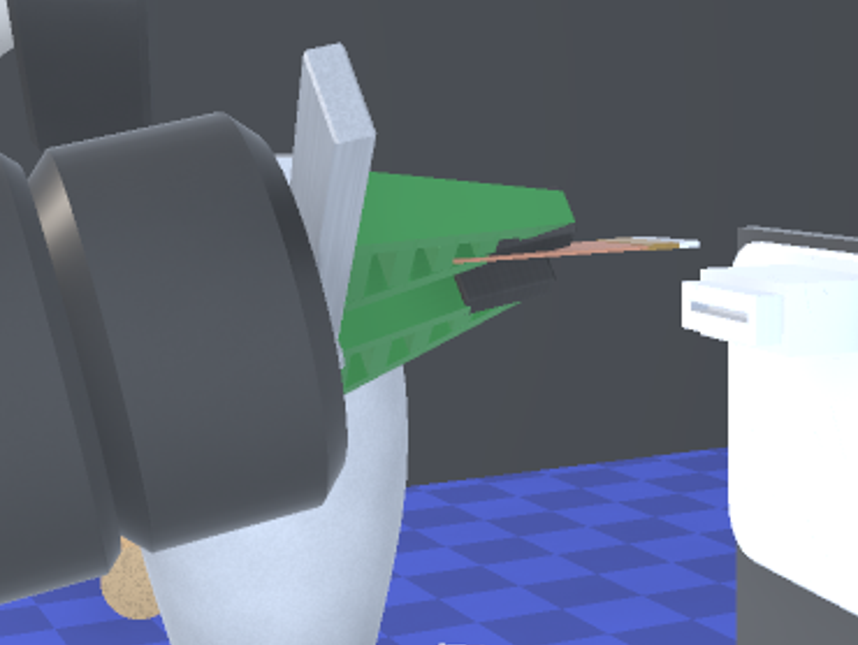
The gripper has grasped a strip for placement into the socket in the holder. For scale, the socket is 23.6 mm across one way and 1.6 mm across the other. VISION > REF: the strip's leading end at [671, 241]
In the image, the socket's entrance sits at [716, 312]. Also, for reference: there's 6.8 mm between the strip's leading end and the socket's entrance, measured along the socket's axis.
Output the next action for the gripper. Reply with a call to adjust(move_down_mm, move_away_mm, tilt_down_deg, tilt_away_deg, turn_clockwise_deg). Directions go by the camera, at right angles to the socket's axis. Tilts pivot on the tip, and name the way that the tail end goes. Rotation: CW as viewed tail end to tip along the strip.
adjust(13.4, -3.4, -1, 1, 1)
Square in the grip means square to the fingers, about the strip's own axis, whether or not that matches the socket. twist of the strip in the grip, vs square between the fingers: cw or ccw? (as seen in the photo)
cw
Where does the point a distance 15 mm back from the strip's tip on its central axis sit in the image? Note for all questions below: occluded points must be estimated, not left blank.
[595, 246]
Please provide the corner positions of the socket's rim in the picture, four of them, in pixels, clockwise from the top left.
[689, 301], [746, 314], [746, 323], [689, 310]
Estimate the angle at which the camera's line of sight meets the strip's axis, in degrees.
64.7 degrees
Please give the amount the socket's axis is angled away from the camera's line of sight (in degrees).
64.2 degrees
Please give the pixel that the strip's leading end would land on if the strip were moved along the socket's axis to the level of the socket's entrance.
[705, 239]
